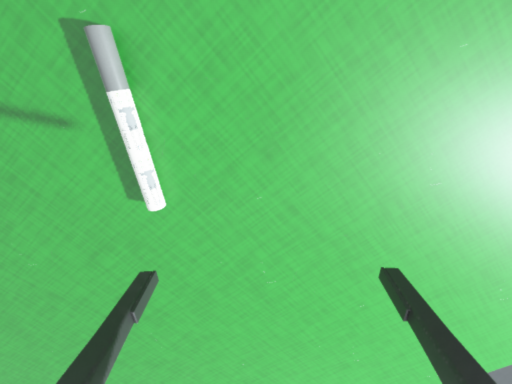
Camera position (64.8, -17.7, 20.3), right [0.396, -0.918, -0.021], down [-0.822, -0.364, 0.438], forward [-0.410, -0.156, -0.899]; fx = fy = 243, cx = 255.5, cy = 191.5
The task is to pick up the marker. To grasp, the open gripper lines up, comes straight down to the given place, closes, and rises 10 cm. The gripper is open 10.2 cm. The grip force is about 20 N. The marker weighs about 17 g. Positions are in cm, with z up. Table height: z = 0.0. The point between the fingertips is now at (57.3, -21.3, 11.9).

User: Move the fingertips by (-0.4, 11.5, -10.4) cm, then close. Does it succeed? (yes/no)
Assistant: no

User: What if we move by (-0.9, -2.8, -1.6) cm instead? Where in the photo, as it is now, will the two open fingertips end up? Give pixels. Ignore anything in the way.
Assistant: (214, 281) and (399, 278)

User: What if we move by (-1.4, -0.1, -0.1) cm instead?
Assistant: (152, 293) and (361, 291)

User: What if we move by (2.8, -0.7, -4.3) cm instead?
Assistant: (209, 192) and (386, 187)

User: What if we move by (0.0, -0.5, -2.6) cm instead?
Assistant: (184, 244) and (367, 241)

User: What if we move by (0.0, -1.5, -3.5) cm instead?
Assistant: (204, 240) and (374, 237)

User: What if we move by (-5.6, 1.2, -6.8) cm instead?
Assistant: (159, 254) and (286, 252)

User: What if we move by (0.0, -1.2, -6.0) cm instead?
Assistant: (208, 216) and (356, 213)
